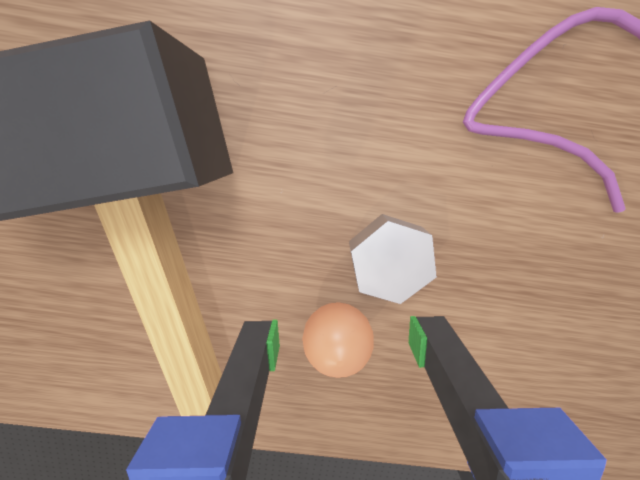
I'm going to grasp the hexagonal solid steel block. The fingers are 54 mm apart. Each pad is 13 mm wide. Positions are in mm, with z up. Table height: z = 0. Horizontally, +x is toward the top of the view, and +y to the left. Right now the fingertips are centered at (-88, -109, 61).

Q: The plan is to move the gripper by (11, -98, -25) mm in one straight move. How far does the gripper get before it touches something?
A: All the way

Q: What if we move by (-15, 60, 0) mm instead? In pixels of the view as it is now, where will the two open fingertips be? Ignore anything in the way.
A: (141, 362) and (265, 359)

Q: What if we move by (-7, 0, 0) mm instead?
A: (279, 347) and (406, 344)

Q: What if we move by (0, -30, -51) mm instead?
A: (341, 279) and (435, 276)

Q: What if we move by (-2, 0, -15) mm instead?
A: (283, 315) and (399, 312)
